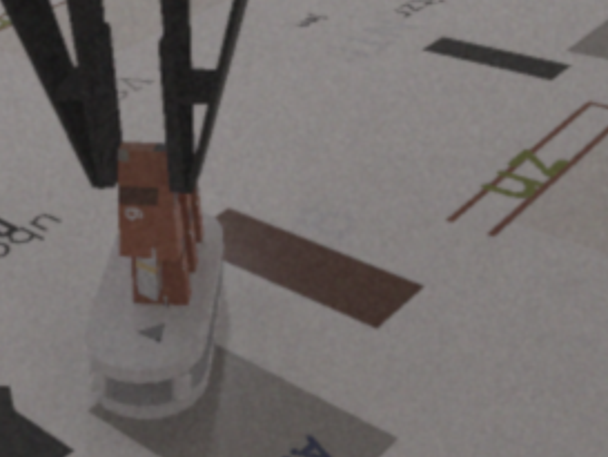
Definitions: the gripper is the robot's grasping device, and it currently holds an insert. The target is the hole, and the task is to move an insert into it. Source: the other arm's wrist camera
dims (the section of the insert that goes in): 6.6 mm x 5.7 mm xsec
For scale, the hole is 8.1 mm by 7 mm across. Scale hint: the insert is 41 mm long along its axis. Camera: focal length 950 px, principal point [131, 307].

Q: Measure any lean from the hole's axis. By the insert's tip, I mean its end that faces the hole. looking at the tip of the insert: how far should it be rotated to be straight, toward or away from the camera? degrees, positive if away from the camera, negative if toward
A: +3°
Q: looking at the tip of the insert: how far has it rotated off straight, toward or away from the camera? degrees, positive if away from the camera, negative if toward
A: -3°
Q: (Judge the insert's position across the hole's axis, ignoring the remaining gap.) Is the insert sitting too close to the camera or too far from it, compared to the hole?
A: Too far
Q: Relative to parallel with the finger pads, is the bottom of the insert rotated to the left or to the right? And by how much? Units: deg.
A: Left, 2°
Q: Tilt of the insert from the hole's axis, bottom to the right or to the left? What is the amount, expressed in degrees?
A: Left, 3°
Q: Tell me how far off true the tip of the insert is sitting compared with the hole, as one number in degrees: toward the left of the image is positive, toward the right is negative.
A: 3°
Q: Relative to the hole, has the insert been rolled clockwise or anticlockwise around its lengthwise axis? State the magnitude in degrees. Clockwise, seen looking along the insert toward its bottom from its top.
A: Can't tell exactly from this view: probably between 16° clockwise and 17° anticlockwise. I'd look again from closer, or from another side.
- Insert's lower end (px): [152, 293]
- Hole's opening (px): [153, 332]
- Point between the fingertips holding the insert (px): [147, 180]
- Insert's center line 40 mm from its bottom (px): [146, 149]
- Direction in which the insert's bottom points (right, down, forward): [0.05, 0.82, 0.56]
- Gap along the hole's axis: 8 mm
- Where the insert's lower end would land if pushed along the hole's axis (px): [154, 319]
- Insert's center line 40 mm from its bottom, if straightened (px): [138, 153]
